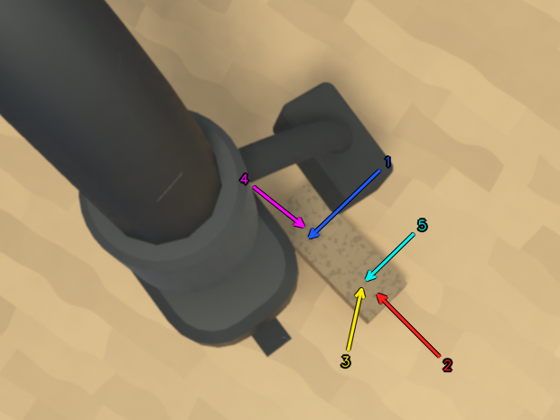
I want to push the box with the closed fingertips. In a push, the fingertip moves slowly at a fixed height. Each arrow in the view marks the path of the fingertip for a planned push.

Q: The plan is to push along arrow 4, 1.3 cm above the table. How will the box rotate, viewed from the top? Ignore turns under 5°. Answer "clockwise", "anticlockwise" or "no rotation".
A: no rotation
